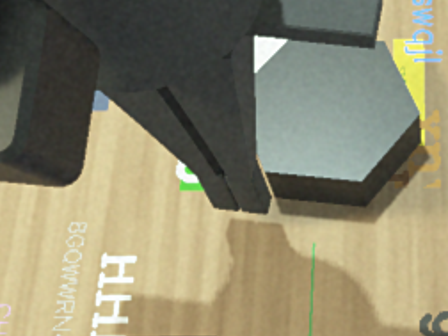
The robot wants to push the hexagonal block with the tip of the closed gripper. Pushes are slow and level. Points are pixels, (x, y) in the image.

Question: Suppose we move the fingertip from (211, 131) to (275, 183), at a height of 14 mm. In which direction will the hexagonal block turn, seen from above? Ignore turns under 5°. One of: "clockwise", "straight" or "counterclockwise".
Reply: counterclockwise
